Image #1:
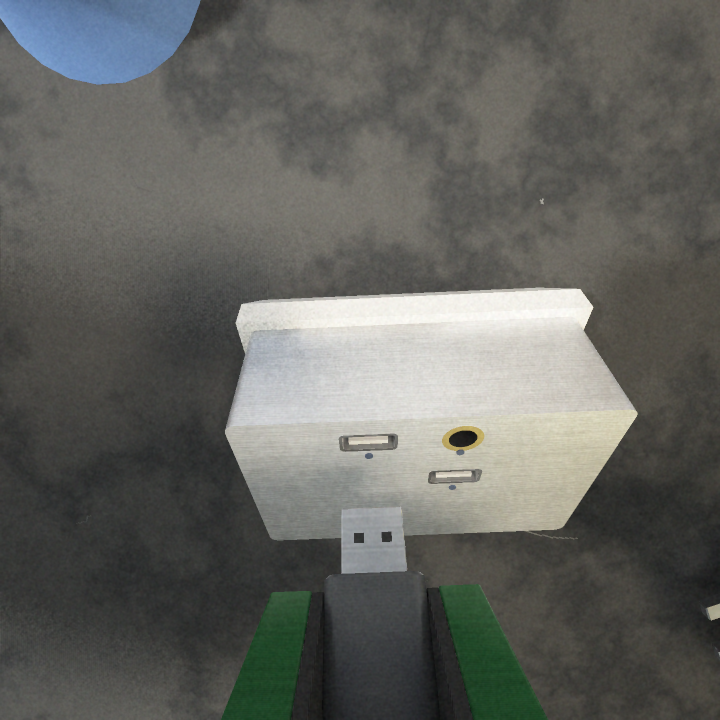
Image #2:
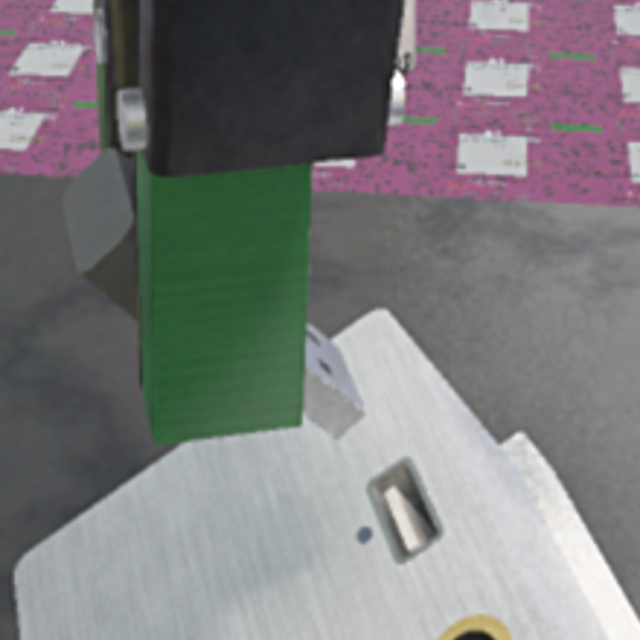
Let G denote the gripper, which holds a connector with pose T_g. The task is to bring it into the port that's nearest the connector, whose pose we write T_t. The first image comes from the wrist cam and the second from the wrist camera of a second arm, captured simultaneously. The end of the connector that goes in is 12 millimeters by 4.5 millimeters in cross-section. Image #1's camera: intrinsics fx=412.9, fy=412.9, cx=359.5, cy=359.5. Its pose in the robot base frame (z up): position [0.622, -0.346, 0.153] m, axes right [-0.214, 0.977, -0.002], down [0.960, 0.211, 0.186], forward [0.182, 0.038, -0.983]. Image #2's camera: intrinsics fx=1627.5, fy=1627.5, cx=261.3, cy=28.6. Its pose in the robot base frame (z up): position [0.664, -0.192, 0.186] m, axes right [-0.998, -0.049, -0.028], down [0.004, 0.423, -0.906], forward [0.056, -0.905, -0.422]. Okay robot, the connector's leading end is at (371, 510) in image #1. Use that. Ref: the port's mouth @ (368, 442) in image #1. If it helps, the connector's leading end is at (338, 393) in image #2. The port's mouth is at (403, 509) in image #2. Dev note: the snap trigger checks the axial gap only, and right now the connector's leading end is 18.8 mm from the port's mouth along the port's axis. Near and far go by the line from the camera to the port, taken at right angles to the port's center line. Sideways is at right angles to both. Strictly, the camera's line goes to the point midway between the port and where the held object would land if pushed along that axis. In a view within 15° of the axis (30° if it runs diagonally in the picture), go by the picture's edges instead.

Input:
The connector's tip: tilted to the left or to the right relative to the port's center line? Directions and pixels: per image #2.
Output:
Right
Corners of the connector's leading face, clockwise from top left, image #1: (341, 508), (401, 505), (400, 512), (342, 515)
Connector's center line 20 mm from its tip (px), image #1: (376, 628)
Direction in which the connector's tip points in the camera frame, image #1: [-0.03, -0.80, 0.61]
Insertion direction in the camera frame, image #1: [-0.02, -0.69, 0.73]
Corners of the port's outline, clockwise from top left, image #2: (370, 485), (406, 460), (439, 534), (401, 560)
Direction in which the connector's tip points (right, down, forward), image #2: [0.67, 0.60, 0.43]
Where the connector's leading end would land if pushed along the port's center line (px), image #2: (427, 493)
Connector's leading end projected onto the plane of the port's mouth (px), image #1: (368, 434)
